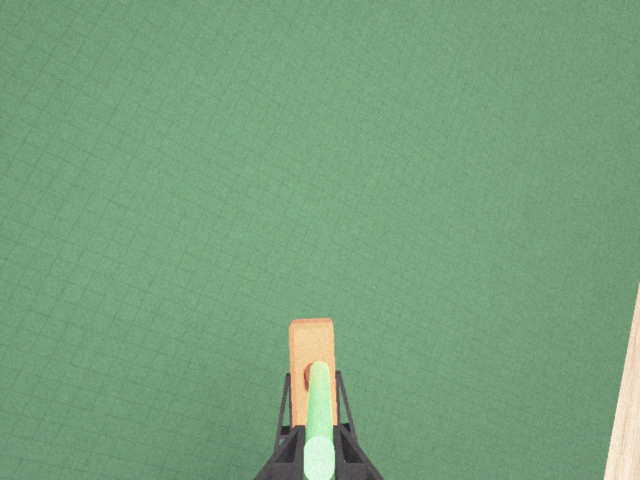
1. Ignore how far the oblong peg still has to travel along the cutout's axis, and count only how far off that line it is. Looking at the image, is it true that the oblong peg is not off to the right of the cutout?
No
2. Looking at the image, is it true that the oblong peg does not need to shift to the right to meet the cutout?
Yes
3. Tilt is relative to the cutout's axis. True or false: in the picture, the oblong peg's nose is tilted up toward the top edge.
True
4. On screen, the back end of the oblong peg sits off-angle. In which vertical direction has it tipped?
Down
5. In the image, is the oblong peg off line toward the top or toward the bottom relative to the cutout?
Toward the top
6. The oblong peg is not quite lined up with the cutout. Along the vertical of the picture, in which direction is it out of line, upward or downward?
Upward
